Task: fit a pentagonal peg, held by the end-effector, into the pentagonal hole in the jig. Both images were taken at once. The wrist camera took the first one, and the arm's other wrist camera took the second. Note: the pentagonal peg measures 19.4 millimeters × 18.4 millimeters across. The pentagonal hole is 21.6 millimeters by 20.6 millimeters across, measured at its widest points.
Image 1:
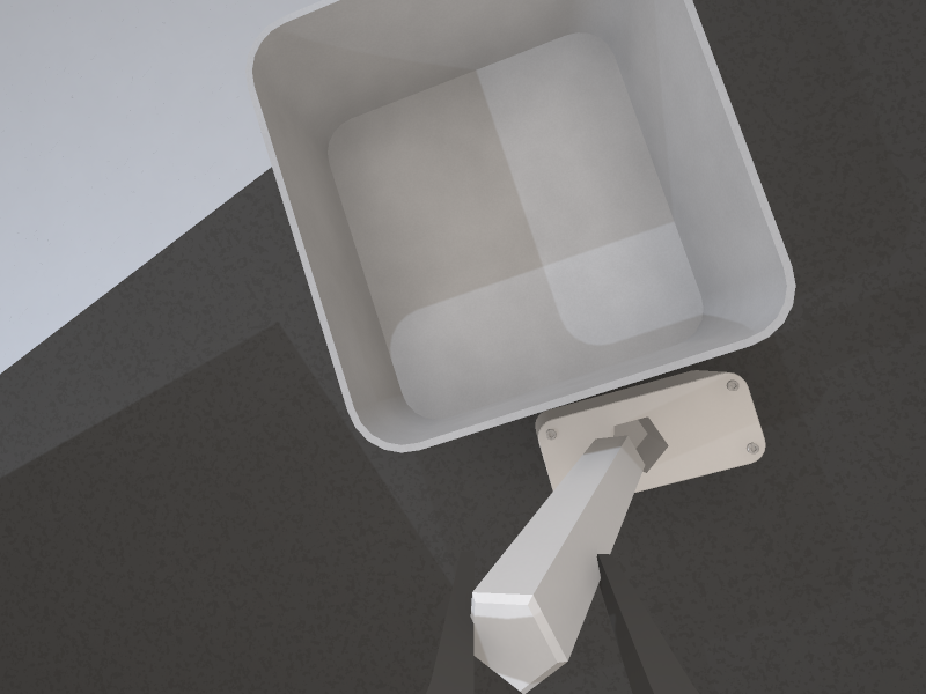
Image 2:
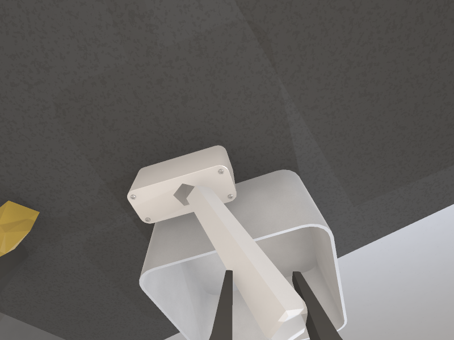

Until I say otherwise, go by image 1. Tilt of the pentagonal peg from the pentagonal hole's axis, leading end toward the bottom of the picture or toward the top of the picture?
Up

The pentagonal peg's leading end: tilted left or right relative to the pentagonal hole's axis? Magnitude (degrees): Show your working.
Leading end at [616, 457]
50 mm back along its center line: [586, 510]
If it were straight, that would be at [653, 494]
The difference has a component of 64.7 px left
At about 3.71 px/mm, that's 64.7 / 3.71 = 17.4 mm
Its rear end leans asin(17.4 / 50) = 20° that way, so its leading end points right
=> 20 degrees right

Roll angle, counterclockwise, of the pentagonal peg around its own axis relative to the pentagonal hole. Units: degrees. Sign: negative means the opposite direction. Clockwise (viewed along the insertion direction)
-4

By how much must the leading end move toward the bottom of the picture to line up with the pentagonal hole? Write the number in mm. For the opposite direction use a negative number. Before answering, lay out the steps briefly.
Leading end at [616, 457], pentagonal hole at [638, 444]
Gap along the axis ≈ 7.1 mm
Pushed straight in, it lands at [613, 454]
Its miss has a component of 10.3 px toward the bottom of the picture
Scale that way ≈ 2.6 px/mm
Offset = 10.3 / 2.6 = 4.0 mm
=> -4.0

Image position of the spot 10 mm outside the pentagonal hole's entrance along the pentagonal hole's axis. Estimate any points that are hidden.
[644, 449]

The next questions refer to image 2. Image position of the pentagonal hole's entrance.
[187, 194]

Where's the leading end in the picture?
[199, 195]

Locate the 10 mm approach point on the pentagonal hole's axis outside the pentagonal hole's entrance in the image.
[186, 202]

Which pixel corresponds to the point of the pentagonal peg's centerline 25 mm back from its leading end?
[210, 212]

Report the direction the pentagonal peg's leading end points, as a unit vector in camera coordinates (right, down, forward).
[-0.40, -0.35, 0.84]

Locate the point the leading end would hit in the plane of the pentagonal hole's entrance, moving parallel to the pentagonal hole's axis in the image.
[199, 190]
